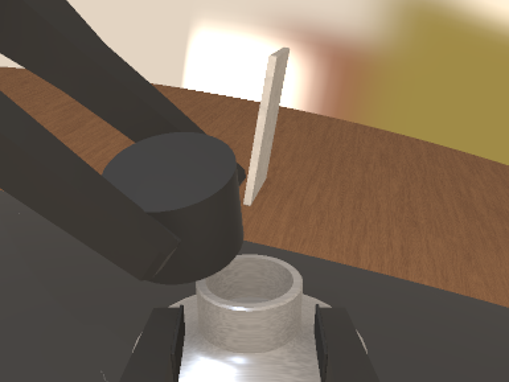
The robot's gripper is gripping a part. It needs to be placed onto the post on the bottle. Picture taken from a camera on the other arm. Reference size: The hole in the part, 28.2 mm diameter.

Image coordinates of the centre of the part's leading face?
(182, 240)
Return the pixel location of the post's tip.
(249, 279)
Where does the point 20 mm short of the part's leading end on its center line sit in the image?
(169, 177)
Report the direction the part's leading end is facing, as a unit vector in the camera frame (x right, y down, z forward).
[0.06, 0.62, 0.79]
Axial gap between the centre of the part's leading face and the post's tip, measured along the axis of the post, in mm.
7.5 mm
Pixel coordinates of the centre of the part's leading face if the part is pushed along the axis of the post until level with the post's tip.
(183, 266)
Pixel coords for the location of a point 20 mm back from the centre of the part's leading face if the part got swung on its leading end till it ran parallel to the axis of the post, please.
(177, 166)
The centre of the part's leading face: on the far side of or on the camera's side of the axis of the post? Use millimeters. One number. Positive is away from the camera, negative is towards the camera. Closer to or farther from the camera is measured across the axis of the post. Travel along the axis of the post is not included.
8.0
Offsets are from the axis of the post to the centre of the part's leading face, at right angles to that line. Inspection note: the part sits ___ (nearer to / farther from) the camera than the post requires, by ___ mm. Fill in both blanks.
Farther from, 8.0 mm
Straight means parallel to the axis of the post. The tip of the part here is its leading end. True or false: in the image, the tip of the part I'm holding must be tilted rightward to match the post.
False
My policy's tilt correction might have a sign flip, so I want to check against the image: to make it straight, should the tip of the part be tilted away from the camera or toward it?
The tip should be tilted toward the camera.
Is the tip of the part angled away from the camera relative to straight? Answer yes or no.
yes
